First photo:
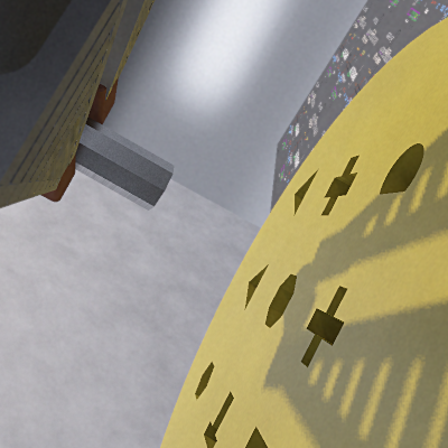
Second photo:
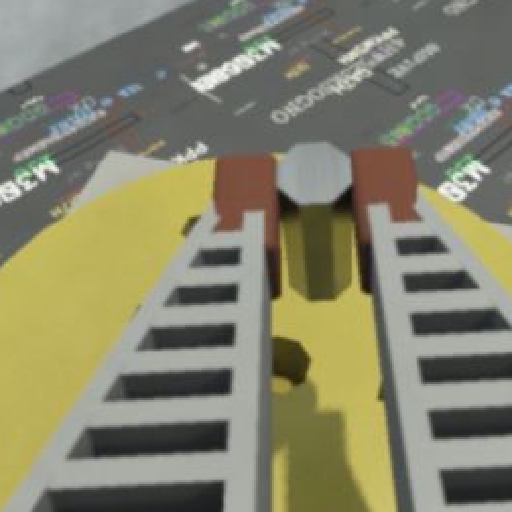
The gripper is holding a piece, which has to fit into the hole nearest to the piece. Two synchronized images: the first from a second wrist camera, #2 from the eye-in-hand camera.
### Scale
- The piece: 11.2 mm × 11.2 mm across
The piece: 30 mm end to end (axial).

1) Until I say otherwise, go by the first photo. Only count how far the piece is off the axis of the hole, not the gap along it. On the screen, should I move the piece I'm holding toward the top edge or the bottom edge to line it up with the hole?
bottom

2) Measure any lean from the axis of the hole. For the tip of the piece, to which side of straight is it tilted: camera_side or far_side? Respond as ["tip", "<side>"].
["tip", "far_side"]

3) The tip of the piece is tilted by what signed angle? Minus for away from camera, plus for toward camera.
-10°

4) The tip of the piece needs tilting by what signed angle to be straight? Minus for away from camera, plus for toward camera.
+10°
